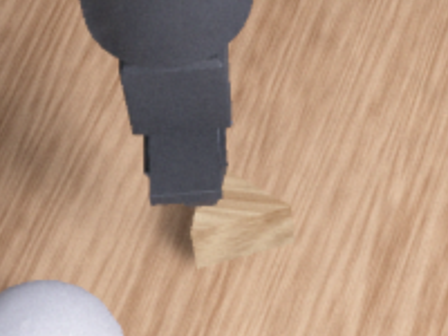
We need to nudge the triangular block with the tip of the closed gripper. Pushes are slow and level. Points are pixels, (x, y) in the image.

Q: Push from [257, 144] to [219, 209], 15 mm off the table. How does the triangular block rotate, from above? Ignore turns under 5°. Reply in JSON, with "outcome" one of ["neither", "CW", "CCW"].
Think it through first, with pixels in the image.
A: In the image, it goes mostly down.
The center of mass is at [232, 217].
The push's line passes left of the center of mass.
Pushing down, left of the center of mass, turns it counterclockwise.
Answer: {"outcome": "CCW"}
